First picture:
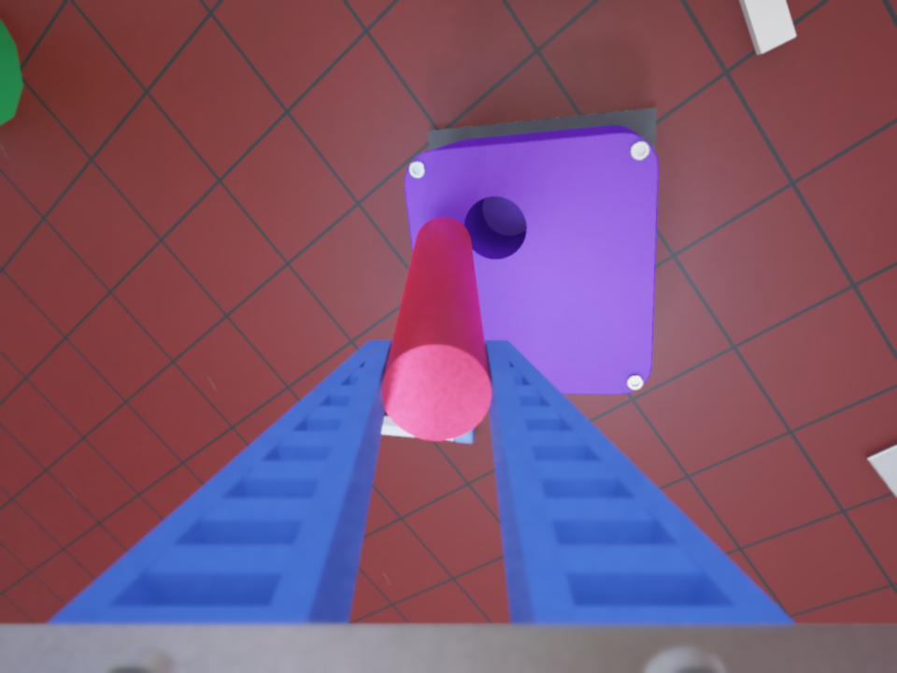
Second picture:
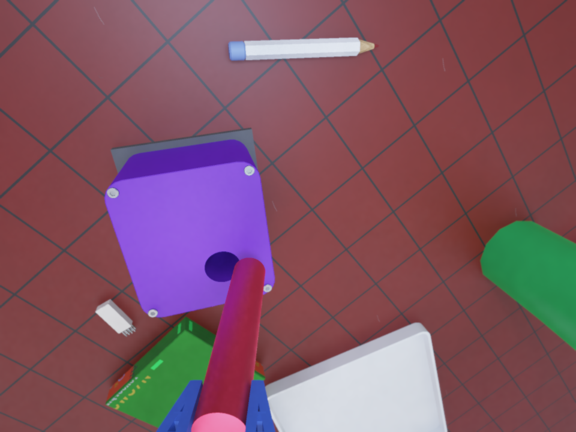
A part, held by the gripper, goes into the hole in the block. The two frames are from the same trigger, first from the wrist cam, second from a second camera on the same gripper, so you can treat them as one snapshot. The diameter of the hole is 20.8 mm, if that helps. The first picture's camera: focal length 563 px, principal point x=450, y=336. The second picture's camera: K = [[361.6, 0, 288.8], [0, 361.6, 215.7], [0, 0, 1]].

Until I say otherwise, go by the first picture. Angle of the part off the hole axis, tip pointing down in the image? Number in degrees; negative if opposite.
-0.8

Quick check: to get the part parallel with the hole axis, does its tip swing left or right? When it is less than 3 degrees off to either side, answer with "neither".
right

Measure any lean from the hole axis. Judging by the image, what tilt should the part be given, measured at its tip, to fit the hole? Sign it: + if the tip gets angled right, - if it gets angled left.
12.6°

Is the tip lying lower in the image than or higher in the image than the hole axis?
lower

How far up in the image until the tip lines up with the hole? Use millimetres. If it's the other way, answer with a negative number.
3.1

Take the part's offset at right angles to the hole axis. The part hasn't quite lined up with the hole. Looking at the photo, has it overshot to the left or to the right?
It has overshot to the left.

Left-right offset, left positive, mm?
14.4 mm
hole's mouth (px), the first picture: x=494, y=228
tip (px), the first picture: x=443, y=244
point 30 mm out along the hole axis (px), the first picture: x=479, y=250
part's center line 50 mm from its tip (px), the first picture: x=440, y=298
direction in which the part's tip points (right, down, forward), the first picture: [0.00, -0.40, 0.92]
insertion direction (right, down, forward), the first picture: [0.22, -0.38, 0.90]
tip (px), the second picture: x=249, y=271
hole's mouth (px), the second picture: x=222, y=267
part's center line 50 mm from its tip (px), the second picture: x=238, y=333
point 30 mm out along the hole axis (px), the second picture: x=225, y=297
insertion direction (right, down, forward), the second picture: [-0.22, -0.40, 0.89]
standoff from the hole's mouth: 12.9 mm
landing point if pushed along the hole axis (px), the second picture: x=247, y=259
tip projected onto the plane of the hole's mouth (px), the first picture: x=452, y=235

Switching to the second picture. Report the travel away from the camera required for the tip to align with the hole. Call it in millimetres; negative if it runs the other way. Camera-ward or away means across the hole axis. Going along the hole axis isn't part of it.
2.0
